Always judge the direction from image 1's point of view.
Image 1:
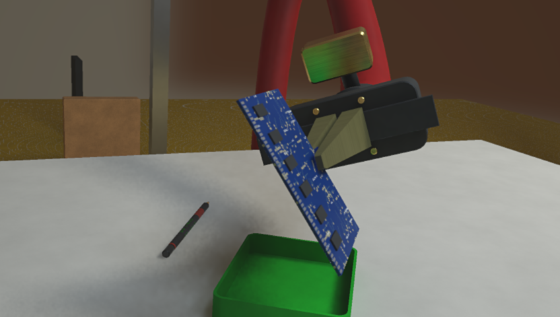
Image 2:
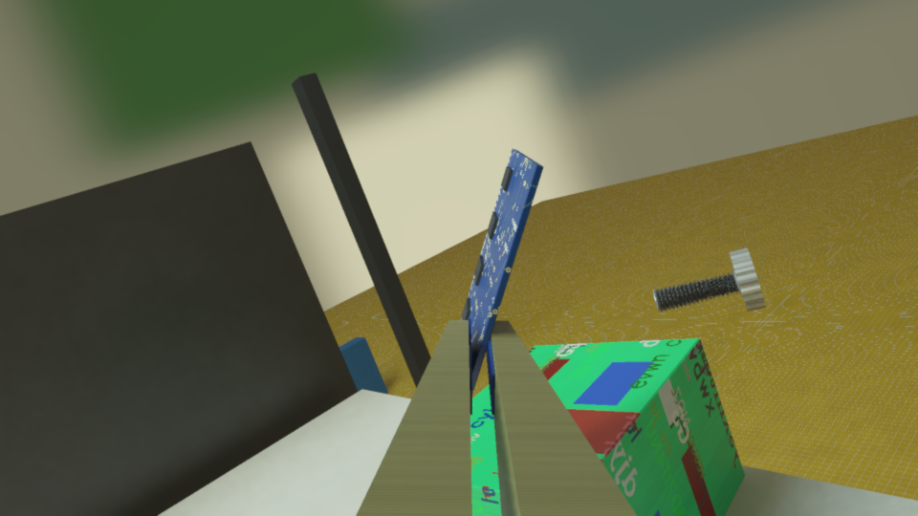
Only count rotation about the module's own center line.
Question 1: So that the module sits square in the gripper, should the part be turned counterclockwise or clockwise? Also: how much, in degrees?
Clockwise, 16°
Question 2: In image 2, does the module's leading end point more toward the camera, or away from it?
Away
